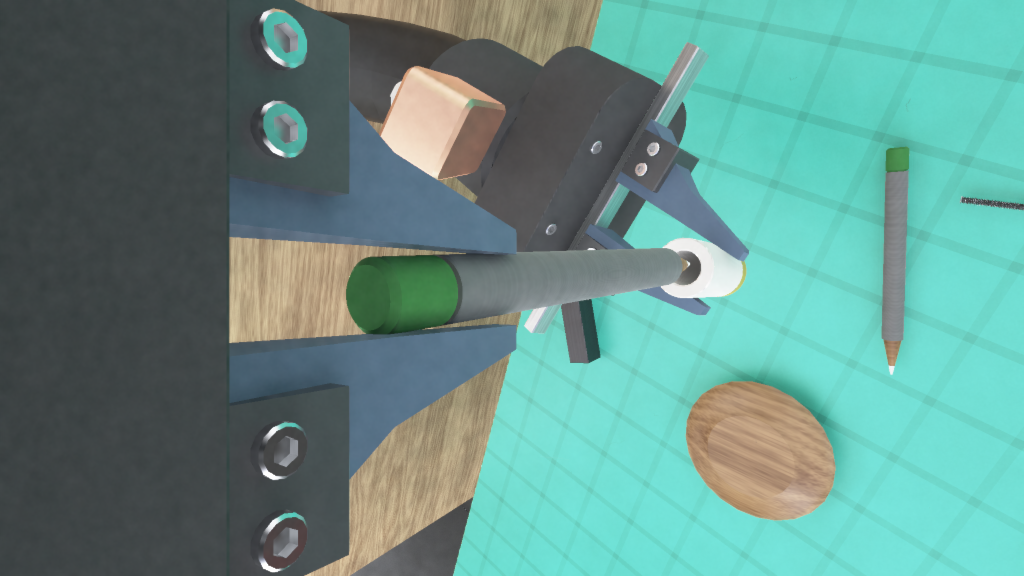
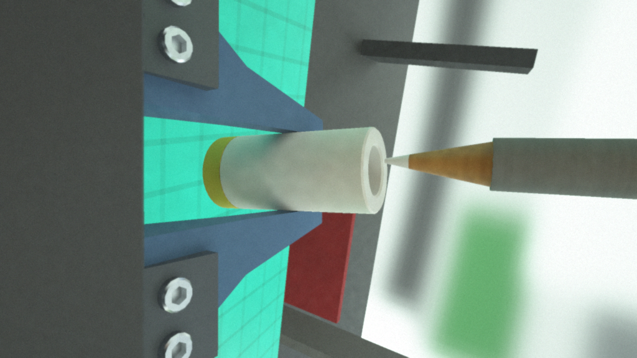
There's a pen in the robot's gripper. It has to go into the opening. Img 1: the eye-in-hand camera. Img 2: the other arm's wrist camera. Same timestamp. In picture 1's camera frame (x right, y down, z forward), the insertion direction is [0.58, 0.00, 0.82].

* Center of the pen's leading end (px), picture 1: x=688, y=264
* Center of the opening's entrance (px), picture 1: x=683, y=267
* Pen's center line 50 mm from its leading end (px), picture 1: x=619, y=271
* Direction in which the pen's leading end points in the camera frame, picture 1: [0.57, -0.07, 0.82]
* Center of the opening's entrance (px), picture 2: x=376, y=170
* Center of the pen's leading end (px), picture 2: x=385, y=160
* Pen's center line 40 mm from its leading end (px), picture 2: x=614, y=168
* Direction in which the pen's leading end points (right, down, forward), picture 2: [-0.92, -0.05, 0.39]
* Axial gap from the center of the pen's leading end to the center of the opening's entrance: 2 mm
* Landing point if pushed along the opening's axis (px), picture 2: x=378, y=161
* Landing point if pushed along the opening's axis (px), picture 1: x=690, y=264

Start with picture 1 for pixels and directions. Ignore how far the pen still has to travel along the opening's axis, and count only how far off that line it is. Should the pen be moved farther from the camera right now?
Yes

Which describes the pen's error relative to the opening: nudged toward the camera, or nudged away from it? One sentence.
It's nudged toward the camera.

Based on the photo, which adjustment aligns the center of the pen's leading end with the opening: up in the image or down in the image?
Down

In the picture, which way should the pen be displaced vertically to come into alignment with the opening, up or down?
Down

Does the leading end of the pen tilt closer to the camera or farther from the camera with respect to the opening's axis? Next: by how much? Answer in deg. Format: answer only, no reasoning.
Farther, 1°
